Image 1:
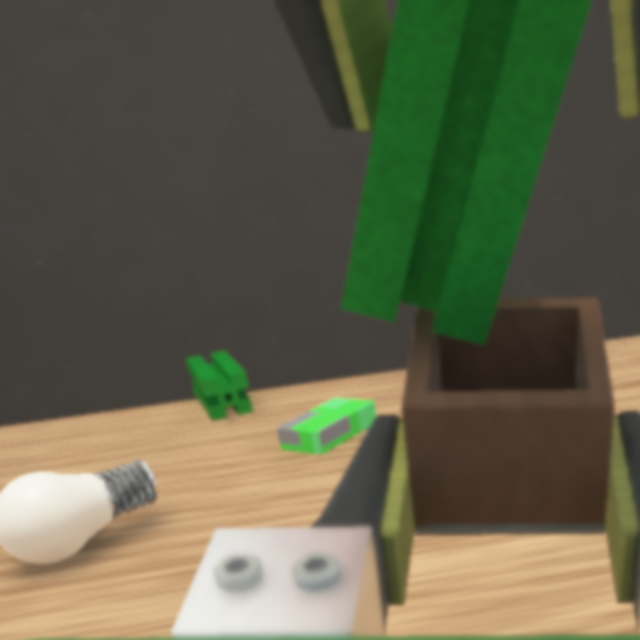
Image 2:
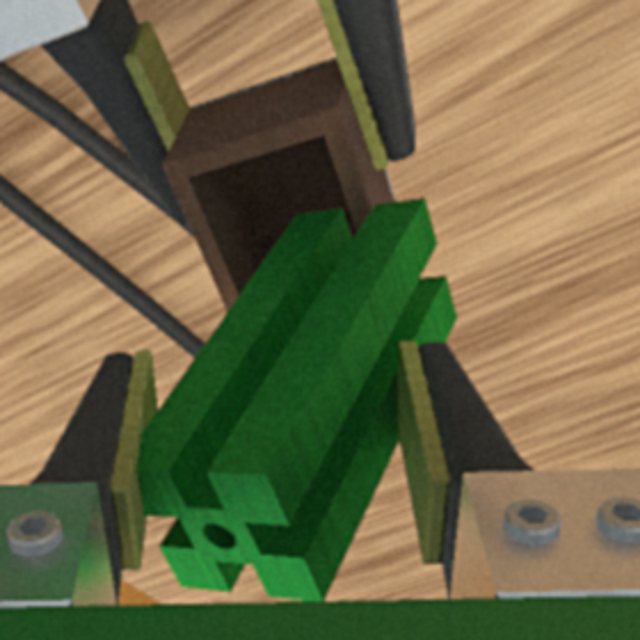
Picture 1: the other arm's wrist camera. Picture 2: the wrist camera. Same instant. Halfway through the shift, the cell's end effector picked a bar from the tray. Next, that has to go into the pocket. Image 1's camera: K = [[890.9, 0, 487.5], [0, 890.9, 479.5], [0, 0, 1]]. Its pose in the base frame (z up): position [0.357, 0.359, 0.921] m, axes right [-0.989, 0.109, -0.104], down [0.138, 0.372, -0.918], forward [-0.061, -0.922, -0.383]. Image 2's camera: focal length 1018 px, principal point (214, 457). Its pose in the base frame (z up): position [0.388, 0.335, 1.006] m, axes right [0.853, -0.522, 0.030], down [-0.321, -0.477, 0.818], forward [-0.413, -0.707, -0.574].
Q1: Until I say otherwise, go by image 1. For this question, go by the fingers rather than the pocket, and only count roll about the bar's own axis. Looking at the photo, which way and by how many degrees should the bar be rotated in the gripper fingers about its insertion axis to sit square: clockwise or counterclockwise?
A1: clockwise, 19°
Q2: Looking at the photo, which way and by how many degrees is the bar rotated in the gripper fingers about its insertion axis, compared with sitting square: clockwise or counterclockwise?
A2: counterclockwise, 19°
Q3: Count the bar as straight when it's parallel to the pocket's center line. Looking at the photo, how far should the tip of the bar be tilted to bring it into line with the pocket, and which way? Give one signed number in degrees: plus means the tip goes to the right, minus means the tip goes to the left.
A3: 17°
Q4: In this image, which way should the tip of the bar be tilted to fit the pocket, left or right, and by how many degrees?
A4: Right, 17 degrees
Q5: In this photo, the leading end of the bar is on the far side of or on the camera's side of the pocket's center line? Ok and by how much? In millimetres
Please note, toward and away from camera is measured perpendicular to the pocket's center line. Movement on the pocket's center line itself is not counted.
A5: 10.4 mm to the far side
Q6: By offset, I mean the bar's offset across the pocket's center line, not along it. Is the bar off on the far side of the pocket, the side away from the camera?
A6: Yes
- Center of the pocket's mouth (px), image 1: (507, 346)
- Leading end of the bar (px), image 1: (420, 291)
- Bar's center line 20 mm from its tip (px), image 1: (452, 158)
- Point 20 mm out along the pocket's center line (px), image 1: (505, 208)
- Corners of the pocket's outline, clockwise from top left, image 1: (435, 308), (579, 306), (589, 390), (426, 392)
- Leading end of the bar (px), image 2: (377, 265)
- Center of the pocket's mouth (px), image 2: (278, 221)
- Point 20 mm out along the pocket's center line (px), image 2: (260, 289)
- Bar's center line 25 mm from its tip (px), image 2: (316, 370)
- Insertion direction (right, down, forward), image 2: [0.17, -0.63, 0.75]
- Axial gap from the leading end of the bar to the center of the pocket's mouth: 3.4 mm
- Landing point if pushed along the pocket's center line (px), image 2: (378, 254)
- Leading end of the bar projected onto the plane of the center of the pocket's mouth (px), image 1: (421, 312)
